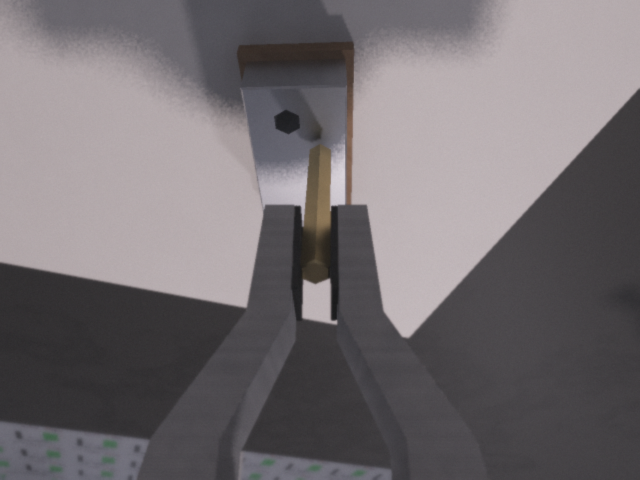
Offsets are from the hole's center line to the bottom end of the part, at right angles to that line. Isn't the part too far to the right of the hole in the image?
Yes

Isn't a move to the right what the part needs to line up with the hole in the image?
No

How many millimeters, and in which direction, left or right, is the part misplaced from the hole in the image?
10.2 mm, right

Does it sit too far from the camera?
Yes.

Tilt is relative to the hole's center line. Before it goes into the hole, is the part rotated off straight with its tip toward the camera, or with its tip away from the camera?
It's rotated with its tip away from the camera.
